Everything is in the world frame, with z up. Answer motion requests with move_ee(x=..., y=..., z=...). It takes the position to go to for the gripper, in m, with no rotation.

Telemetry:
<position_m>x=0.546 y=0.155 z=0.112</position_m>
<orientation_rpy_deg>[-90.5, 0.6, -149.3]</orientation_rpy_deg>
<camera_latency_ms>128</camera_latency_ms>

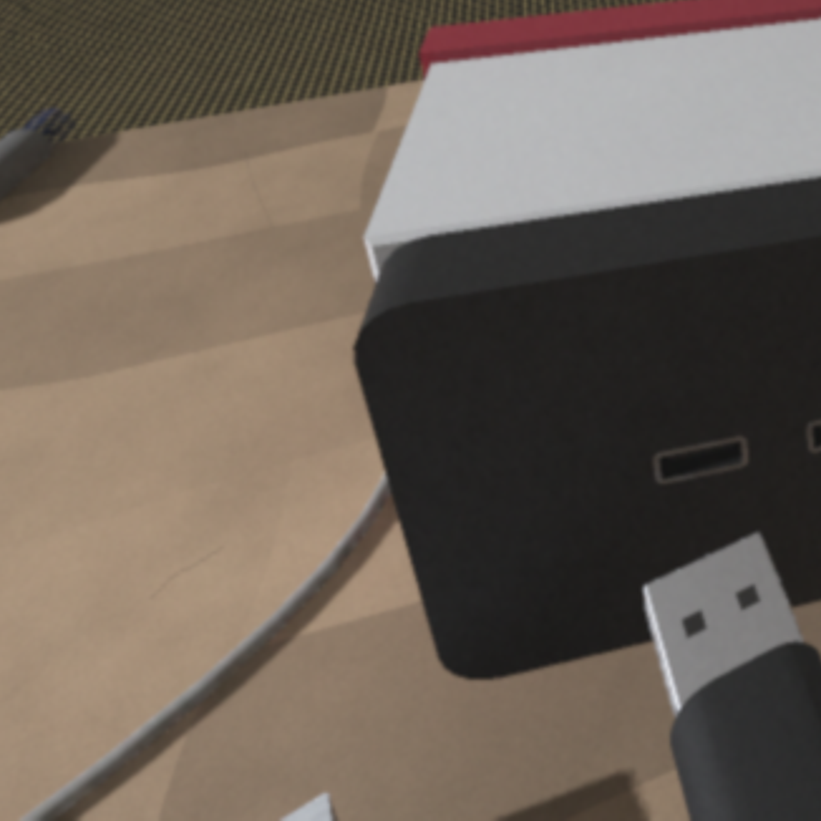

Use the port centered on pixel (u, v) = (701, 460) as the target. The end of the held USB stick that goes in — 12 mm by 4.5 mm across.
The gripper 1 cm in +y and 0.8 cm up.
move_ee(x=0.546, y=0.165, z=0.120)
